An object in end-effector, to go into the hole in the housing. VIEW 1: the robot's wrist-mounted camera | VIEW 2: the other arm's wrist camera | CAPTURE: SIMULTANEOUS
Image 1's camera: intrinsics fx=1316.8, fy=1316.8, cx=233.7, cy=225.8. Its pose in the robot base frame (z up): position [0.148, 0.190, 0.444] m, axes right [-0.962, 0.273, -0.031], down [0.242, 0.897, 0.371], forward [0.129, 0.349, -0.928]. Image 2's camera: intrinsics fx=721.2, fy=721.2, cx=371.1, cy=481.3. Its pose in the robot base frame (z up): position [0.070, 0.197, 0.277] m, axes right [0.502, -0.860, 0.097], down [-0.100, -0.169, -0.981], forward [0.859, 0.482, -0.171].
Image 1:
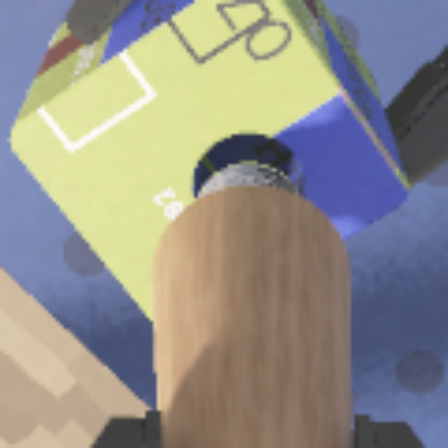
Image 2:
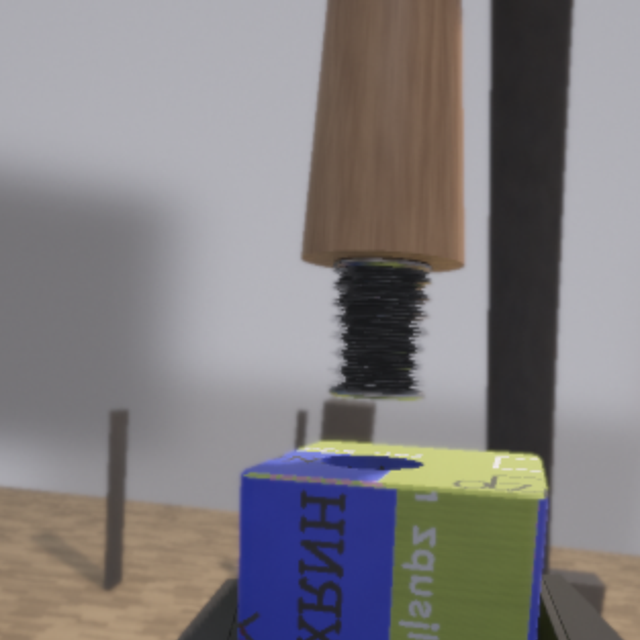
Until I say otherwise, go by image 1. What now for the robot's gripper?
It's lined up and straight, so slide it straight in.
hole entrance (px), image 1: (248, 185)
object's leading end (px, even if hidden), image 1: (249, 212)
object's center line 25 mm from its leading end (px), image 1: (251, 293)
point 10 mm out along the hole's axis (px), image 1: (249, 212)
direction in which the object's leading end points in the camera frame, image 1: [0.00, -0.41, 0.91]
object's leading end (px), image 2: (376, 397)
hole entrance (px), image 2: (372, 462)
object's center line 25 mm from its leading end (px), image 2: (384, 232)
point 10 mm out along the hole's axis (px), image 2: (375, 399)
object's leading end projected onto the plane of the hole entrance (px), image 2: (373, 462)
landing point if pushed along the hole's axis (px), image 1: (248, 184)
